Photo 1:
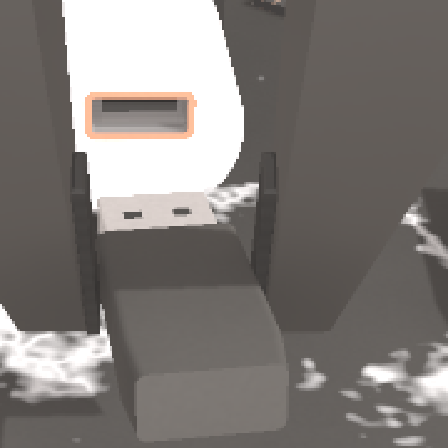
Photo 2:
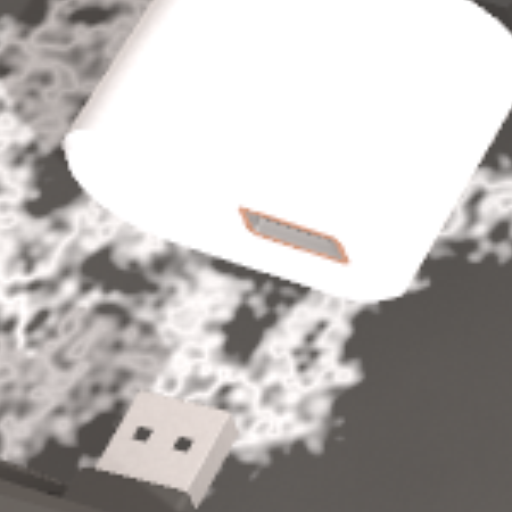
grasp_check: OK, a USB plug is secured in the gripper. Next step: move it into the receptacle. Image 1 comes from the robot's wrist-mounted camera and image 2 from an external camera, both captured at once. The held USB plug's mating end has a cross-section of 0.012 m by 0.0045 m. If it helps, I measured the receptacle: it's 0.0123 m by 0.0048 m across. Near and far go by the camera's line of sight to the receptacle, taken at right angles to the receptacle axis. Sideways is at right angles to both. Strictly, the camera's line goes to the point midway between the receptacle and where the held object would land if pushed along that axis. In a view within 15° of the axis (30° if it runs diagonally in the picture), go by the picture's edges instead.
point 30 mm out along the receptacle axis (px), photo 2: [168, 445]
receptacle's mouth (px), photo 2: [294, 235]
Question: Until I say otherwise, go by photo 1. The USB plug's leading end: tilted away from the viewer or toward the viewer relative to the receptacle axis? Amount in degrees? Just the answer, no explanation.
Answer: 5° away
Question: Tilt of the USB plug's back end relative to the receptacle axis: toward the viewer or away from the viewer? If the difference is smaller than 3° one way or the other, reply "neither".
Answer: toward
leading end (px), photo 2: [190, 410]
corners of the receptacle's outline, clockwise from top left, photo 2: [244, 210], [334, 240], [343, 260], [254, 231]
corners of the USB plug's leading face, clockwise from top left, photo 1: [97, 196], [203, 189], [203, 225], [98, 233]
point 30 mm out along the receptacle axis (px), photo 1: [153, 232]
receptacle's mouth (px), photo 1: [140, 115]
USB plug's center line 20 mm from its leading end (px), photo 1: [176, 292]
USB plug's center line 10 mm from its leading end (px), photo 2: [150, 480]
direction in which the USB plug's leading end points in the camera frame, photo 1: [-0.14, -0.49, 0.86]
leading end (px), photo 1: [151, 211]
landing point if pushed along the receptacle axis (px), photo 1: [140, 116]
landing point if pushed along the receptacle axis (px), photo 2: [294, 236]
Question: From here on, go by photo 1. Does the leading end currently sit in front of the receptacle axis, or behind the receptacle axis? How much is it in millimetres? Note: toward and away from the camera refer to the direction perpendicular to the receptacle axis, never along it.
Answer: 0.1 mm behind
